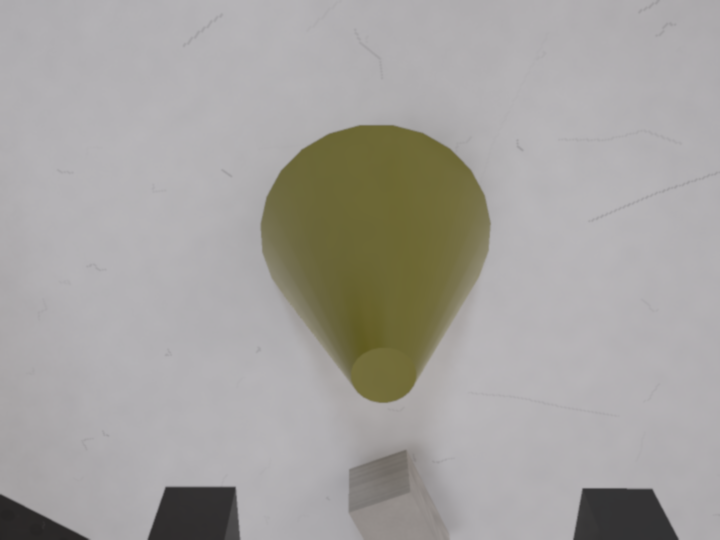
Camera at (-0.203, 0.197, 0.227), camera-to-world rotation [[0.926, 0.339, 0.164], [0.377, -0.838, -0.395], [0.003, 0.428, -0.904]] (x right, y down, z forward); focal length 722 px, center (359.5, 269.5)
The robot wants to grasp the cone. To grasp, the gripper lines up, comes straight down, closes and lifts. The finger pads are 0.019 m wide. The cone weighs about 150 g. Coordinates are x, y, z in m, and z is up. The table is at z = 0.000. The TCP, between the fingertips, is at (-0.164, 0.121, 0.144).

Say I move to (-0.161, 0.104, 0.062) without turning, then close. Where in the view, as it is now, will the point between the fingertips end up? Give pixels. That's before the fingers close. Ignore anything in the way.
(372, 350)

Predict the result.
It's held firmly, and lifts cleanly.
